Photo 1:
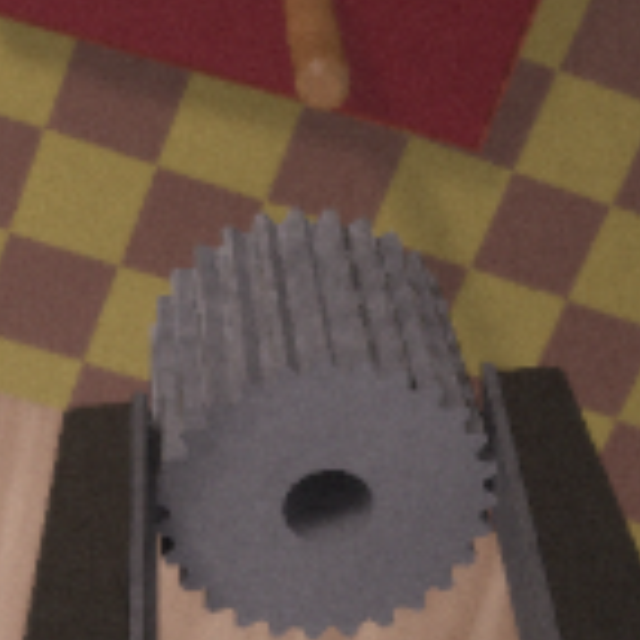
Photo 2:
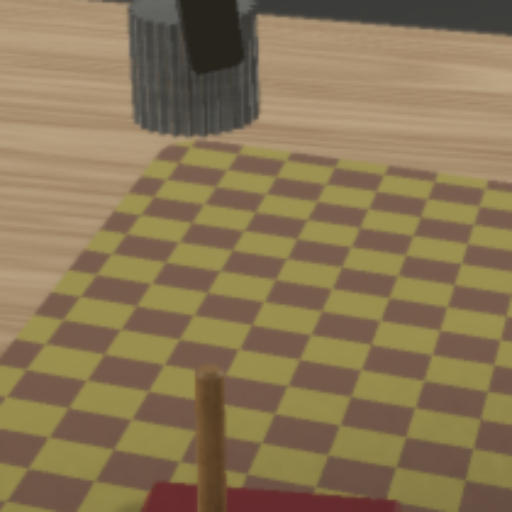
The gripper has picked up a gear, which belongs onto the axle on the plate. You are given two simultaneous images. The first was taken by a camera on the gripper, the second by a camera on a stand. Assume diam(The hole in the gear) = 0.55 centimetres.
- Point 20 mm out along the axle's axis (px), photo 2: [206, 260]
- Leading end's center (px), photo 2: [196, 115]
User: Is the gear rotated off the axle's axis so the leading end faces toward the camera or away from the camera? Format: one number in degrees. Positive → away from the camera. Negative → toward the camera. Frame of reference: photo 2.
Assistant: 1.9
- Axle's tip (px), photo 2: [209, 368]
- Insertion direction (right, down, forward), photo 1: [-0.12, -0.46, 0.88]
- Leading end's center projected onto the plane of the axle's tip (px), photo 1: [271, 95]
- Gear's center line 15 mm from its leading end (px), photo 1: [321, 468]
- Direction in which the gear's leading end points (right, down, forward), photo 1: [-0.15, -0.48, 0.87]
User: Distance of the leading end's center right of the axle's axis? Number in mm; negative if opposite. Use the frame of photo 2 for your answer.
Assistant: -1.2
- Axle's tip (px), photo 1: [323, 88]
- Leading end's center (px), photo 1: [300, 340]
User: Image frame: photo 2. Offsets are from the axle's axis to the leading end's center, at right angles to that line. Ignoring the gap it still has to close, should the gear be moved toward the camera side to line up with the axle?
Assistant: Yes
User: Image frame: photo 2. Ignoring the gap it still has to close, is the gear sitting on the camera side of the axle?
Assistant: No
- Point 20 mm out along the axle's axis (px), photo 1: [341, 182]
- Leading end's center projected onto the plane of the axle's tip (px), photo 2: [201, 356]
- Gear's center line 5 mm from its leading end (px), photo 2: [195, 86]
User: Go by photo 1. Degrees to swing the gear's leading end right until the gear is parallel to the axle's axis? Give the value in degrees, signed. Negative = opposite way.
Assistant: 1.6
